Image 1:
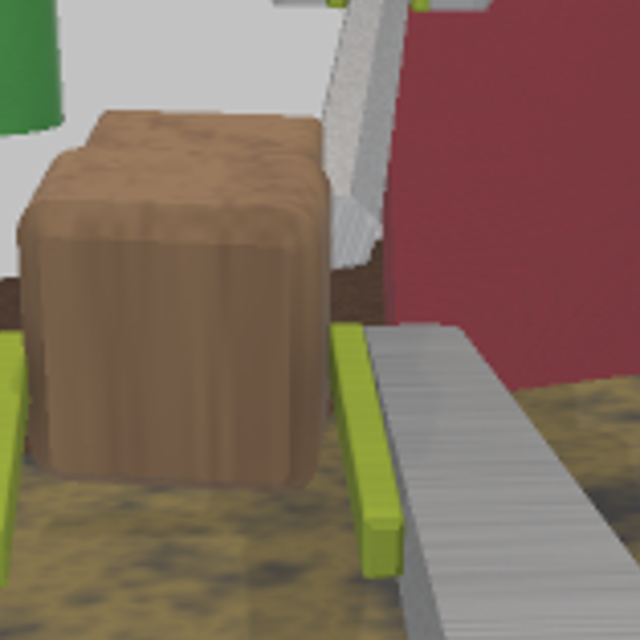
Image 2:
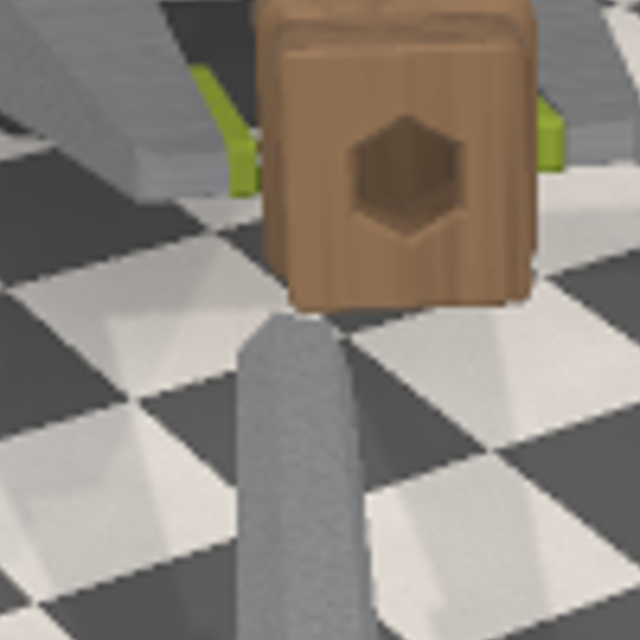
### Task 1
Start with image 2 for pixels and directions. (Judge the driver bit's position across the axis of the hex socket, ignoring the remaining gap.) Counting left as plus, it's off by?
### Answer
9.2 mm
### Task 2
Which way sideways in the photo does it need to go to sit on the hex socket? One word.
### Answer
right
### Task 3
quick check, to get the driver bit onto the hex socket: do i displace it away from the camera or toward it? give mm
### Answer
toward the camera, 7.1 mm
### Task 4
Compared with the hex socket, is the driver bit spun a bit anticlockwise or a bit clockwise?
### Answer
anticlockwise
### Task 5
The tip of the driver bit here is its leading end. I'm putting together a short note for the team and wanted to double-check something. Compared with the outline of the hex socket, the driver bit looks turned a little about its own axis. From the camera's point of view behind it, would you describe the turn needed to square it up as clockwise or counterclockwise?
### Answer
Clockwise
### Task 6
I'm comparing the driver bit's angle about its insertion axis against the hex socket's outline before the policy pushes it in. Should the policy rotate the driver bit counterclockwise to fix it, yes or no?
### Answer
No.
